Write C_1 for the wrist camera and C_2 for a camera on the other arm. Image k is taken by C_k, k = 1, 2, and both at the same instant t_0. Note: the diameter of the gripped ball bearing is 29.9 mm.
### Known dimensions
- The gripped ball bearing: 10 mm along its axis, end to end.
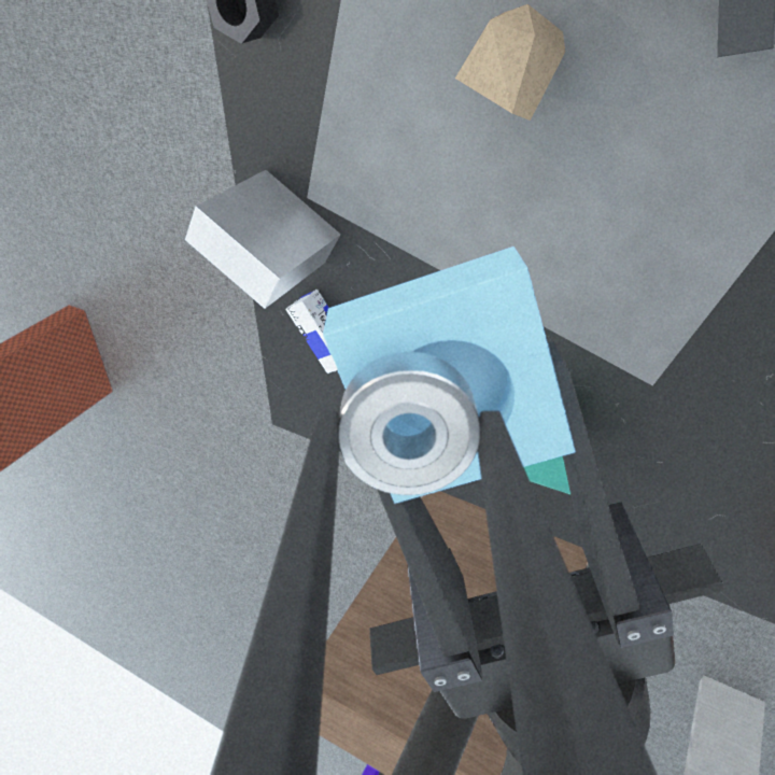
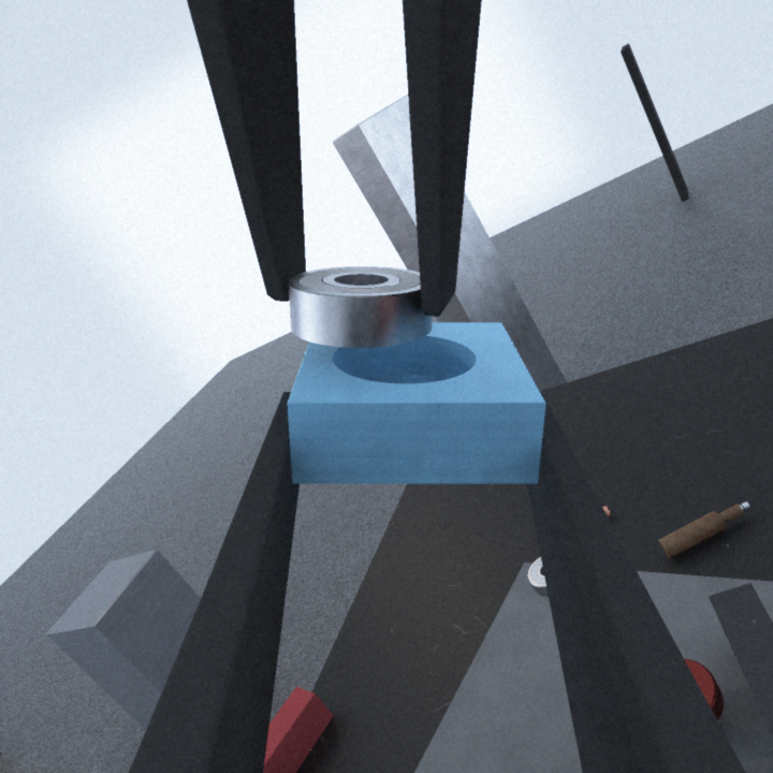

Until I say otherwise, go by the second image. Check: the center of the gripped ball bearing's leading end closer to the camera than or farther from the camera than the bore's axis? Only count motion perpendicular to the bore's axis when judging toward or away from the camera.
Farther

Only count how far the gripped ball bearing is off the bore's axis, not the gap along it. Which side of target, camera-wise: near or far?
Far.

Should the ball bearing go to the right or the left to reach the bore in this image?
The right

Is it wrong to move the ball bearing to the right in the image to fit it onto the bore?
No

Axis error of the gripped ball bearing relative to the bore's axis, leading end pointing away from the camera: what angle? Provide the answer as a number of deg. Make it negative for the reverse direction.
-1
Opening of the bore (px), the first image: (448, 400)
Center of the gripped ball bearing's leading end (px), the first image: (407, 413)
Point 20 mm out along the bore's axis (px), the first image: (457, 448)
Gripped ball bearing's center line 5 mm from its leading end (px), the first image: (408, 424)
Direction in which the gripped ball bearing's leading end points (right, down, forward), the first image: [-0.01, -0.44, 0.90]
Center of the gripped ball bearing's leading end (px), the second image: (361, 326)
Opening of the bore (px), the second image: (404, 356)
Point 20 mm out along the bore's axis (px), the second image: (405, 262)
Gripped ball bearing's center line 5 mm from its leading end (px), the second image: (361, 303)
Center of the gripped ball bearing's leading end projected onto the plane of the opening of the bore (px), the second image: (362, 351)
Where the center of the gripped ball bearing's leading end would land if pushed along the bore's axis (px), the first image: (407, 401)
